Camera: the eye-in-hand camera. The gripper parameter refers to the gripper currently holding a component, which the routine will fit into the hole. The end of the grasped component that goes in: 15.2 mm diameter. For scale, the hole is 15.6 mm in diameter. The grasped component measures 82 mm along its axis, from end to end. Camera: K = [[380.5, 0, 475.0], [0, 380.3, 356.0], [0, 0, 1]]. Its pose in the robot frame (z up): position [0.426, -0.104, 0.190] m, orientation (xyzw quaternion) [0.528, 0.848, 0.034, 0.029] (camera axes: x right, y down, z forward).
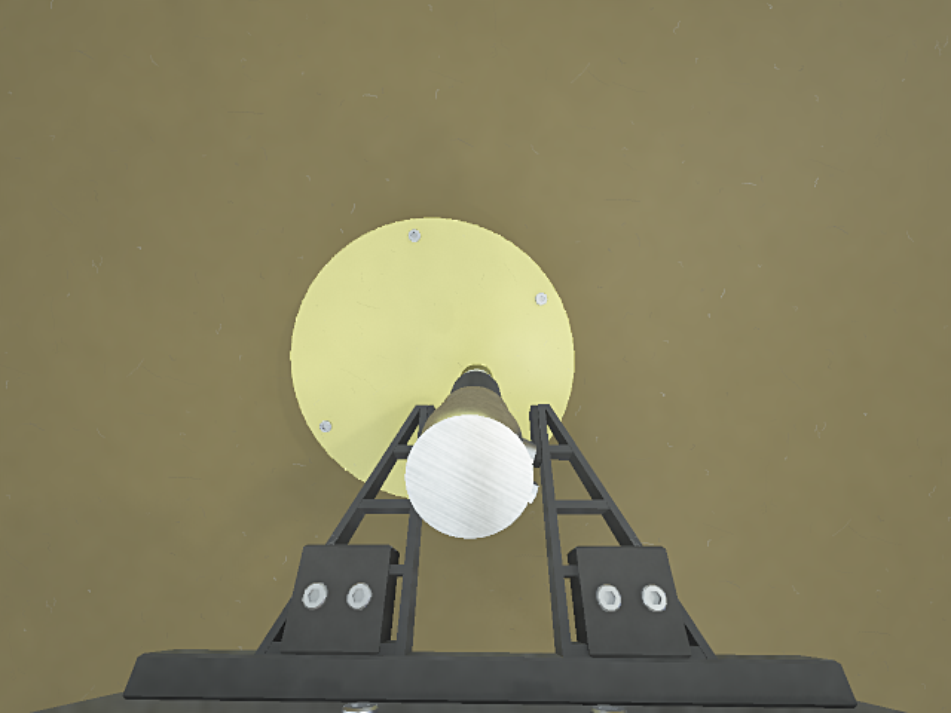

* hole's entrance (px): x=476, y=381
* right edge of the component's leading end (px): x=492, y=387
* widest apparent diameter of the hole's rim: 34 px
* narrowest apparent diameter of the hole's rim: 33 px
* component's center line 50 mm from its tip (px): x=473, y=424
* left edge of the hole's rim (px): x=459, y=381
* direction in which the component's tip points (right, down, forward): [0.02, -0.10, 0.99]
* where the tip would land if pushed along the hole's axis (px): x=477, y=377
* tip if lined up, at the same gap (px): x=475, y=392
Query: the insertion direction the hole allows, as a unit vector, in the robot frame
[0.00, 0.00, -1.00]
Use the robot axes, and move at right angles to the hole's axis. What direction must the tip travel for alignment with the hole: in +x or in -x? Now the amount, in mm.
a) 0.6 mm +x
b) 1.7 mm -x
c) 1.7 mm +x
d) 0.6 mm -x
c
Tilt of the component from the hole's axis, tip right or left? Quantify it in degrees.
right, 0.3°
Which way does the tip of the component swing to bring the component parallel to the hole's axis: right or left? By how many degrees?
left, 0.3°
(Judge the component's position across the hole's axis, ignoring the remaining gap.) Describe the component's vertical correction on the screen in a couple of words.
Move it down
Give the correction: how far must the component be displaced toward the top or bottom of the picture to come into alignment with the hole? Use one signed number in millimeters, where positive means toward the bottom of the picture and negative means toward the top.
+1.7 mm
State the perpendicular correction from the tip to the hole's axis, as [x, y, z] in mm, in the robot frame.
[1.7, 0.5, 0.0]
